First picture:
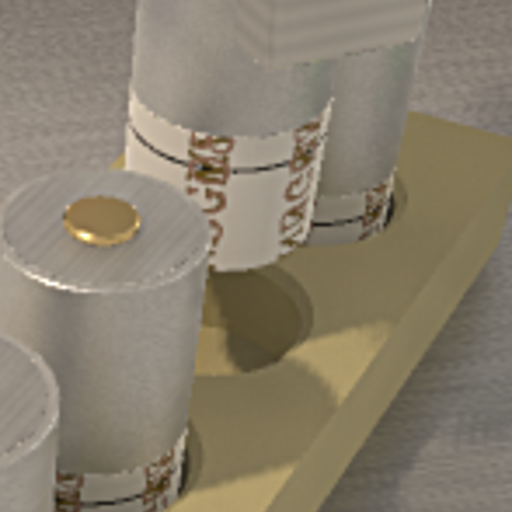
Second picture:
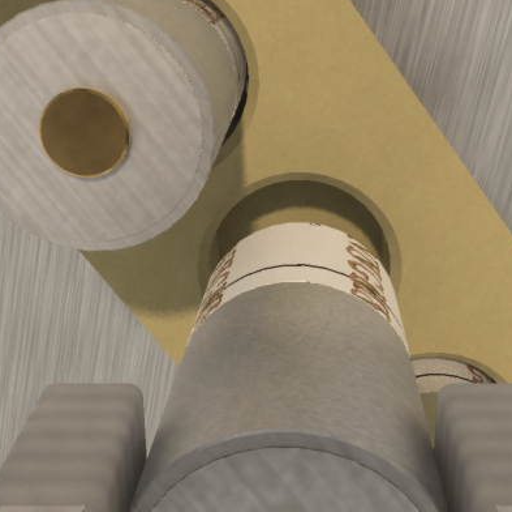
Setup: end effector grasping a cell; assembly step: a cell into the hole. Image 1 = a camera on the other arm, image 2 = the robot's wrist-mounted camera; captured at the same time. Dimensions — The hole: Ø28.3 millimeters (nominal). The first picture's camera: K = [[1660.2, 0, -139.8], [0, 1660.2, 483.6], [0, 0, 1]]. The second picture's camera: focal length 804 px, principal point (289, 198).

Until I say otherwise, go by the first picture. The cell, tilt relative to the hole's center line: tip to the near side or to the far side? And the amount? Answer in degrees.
far side, 2°
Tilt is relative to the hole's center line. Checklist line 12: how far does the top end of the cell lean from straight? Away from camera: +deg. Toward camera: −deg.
-2°
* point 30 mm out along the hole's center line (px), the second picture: (299, 366)
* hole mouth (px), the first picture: (204, 306)
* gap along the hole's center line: 0.0159 m
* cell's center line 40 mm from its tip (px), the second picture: (290, 501)
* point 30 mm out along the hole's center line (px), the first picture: (228, 127)
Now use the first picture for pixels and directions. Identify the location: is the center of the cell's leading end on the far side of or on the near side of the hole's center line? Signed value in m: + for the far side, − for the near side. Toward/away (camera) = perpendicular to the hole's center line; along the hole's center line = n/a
-0.0001
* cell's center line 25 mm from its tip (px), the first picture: (234, 57)
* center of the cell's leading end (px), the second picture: (299, 313)
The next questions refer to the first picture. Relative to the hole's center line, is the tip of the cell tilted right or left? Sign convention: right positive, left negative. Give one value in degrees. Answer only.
0
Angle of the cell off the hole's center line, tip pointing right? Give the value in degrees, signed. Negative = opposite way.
0
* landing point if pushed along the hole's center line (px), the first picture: (202, 307)
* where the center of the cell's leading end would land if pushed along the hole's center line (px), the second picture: (299, 269)
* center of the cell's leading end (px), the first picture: (214, 216)
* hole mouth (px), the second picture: (299, 271)
